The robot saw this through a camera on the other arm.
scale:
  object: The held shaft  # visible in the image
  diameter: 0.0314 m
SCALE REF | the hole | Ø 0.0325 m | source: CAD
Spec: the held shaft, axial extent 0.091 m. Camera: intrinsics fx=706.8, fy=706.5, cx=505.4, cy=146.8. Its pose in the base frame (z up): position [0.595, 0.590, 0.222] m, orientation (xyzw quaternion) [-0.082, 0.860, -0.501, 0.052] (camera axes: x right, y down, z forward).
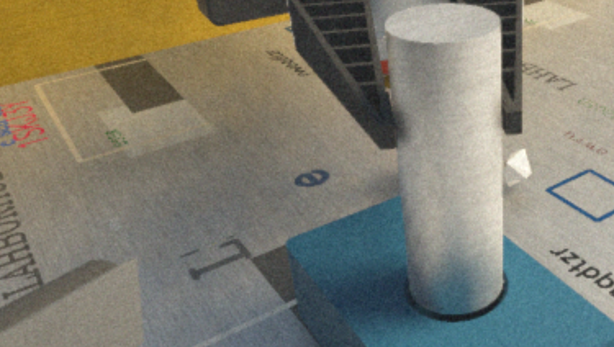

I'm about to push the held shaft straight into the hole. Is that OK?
Yes. It's lined up and straight, so guide it straight in.

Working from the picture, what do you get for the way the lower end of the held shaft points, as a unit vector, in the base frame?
[0.00, 0.00, -1.00]

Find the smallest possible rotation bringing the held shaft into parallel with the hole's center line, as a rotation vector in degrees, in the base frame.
[0, 0, 0]

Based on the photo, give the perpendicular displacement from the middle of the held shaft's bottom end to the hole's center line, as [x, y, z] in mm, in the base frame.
[0.1, -0.1, 0.0]

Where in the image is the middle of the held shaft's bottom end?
[456, 281]

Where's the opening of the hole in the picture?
[456, 285]

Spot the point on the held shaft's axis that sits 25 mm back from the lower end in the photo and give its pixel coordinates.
[453, 221]

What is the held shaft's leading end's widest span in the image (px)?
93

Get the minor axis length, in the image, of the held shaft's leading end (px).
61

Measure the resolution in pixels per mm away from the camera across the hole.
2.0

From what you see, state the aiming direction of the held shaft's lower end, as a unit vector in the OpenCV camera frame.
[0.01, 0.87, 0.50]

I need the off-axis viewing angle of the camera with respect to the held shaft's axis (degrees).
49.7

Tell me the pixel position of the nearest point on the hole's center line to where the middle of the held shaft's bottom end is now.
[456, 281]

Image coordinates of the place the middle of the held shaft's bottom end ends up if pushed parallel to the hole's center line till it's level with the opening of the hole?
[456, 285]
